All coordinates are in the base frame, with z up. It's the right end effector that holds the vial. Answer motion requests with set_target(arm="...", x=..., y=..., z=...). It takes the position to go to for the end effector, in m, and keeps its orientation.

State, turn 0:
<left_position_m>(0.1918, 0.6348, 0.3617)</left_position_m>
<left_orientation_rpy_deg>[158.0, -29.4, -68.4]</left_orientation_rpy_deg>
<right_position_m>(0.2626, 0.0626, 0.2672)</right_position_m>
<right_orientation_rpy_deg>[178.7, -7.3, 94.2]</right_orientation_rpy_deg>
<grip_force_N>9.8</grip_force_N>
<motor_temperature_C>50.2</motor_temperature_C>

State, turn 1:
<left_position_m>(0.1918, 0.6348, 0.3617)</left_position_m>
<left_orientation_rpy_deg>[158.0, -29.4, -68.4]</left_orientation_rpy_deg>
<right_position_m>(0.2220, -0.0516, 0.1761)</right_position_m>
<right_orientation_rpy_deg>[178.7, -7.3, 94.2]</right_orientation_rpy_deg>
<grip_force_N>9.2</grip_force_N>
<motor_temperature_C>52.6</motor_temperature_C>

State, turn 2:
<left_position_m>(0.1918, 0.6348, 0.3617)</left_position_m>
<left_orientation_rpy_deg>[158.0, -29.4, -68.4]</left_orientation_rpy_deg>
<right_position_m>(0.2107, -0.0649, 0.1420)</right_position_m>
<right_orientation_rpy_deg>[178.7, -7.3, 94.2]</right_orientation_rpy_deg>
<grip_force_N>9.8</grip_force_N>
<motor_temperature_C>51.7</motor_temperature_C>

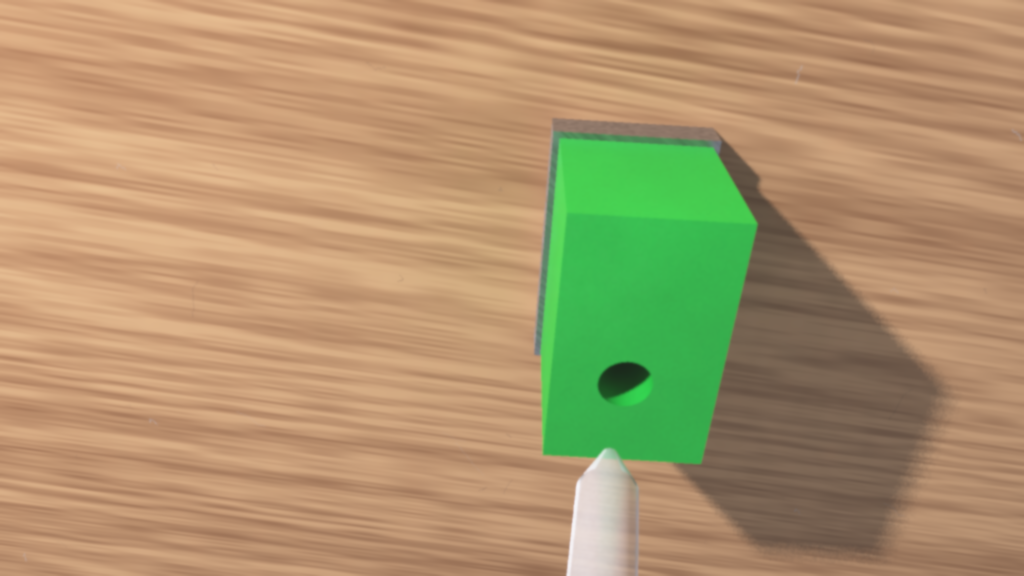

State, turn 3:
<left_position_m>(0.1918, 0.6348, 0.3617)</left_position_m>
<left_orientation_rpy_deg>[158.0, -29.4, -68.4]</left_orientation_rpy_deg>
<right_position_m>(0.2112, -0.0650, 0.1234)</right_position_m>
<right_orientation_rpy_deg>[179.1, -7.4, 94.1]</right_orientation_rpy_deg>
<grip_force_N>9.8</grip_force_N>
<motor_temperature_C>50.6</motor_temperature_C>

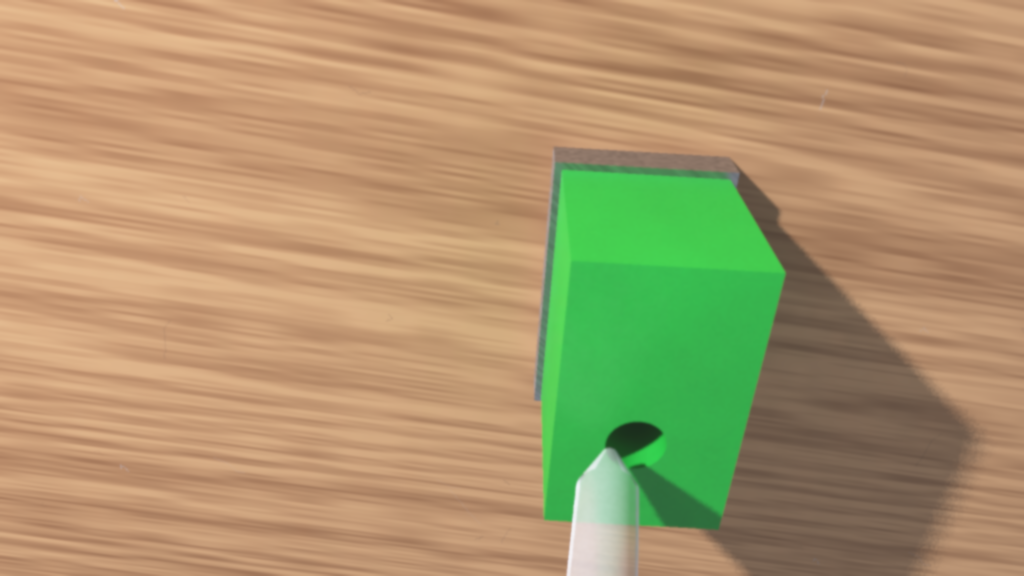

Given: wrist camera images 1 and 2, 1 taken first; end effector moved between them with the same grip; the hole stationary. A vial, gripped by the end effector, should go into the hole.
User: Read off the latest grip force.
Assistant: 9.8 N
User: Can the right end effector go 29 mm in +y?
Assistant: set_target(arm="right", x=0.2112, y=-0.0360, z=0.1234)
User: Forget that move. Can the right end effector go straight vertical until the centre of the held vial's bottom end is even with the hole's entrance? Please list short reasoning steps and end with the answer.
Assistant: Now at (0.2112, -0.0650, 0.1234)
Move by (0.0000, 0.0000, -0.0036)
x: 0.2112 + 0.0000 = 0.2112
y: -0.0650 + 0.0000 = -0.0650
z: 0.1234 - 0.0036 = 0.1198
So: set_target(arm="right", x=0.2112, y=-0.0650, z=0.1198)
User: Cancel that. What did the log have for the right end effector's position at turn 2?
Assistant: (0.2107, -0.0649, 0.1420)
